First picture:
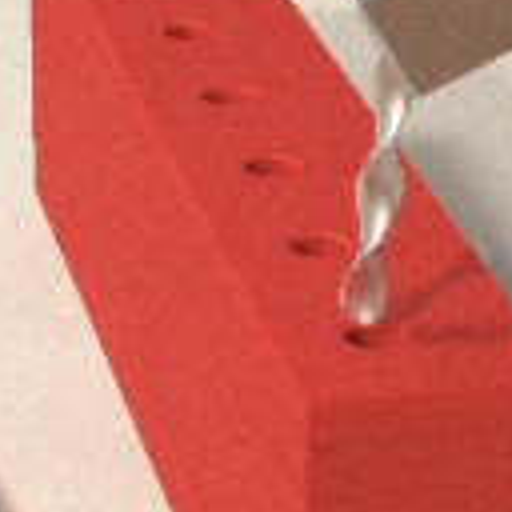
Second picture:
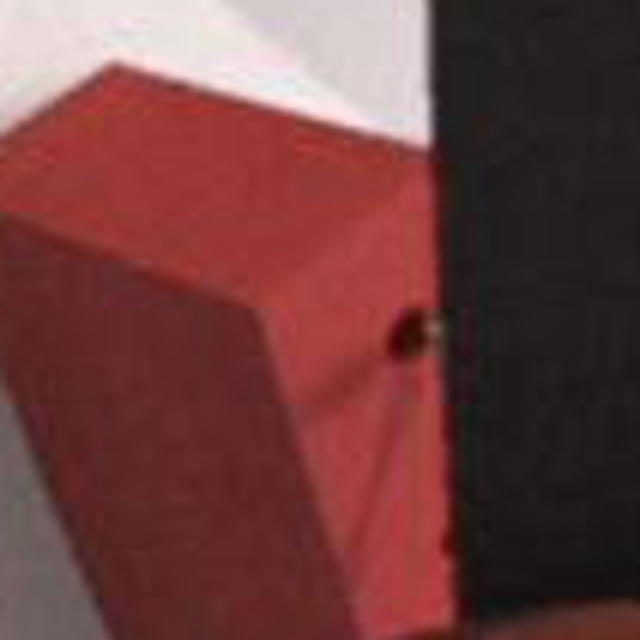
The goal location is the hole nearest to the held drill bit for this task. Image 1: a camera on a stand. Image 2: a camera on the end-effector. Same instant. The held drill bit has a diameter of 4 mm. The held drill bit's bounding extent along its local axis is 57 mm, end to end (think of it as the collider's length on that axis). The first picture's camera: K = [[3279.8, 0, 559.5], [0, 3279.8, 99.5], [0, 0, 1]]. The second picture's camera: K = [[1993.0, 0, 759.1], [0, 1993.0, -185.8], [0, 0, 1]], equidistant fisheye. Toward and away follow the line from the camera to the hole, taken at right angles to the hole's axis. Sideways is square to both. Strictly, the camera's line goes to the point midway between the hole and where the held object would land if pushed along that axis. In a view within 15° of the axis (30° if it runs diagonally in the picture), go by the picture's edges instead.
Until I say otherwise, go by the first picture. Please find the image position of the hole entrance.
(376,334)
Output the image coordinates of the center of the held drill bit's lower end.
(359,316)
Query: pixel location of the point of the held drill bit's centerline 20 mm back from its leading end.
(391,102)
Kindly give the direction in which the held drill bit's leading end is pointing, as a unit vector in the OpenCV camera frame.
[-0.16, 0.93, 0.33]
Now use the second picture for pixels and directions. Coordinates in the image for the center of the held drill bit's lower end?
(441,334)
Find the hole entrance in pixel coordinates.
(410,341)
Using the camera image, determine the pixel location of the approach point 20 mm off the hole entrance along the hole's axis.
(619,409)
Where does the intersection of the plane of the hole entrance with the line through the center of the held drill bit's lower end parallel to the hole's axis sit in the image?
(422,328)
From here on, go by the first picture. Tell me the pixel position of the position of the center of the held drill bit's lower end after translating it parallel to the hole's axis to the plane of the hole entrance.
(359,337)
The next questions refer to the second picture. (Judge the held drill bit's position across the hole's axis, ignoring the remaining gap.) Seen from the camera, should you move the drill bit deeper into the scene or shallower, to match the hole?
Shallower
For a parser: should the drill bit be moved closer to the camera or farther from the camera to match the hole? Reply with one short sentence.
It should be moved closer to the camera.
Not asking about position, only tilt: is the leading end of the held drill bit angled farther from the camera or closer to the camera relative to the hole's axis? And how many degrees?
Farther, 6°
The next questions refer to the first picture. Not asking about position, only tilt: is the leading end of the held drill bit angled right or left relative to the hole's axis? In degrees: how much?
Left, 7°
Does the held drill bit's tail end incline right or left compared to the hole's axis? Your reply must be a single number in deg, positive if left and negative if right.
-7
